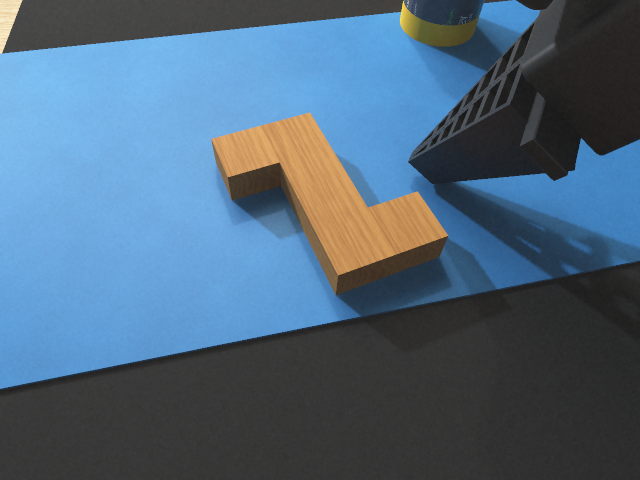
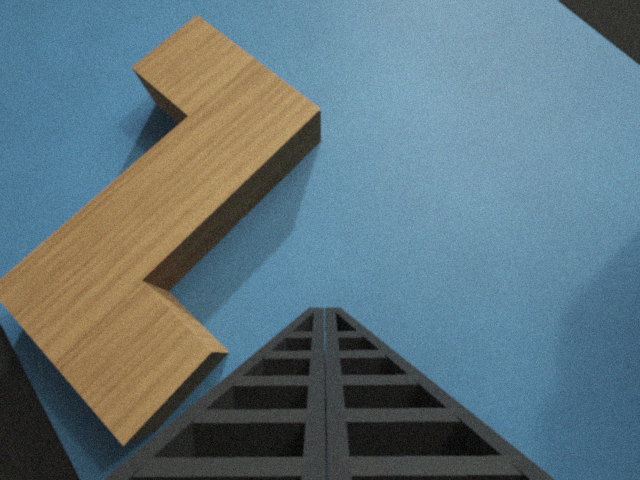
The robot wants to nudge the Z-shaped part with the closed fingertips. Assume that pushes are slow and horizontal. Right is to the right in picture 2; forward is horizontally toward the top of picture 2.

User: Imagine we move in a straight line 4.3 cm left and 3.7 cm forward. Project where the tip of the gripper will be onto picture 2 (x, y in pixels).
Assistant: (181, 209)

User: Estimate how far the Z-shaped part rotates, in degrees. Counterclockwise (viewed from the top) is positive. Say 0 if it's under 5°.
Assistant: 0
